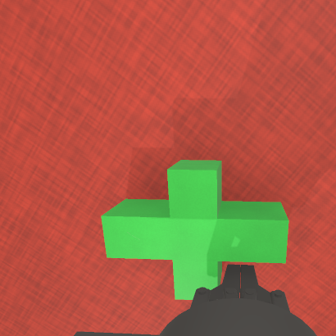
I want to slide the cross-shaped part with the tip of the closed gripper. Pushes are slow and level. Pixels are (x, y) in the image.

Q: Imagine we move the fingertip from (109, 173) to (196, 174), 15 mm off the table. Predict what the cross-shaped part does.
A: It slides, and turns clockwise by about 25° (seen from above).
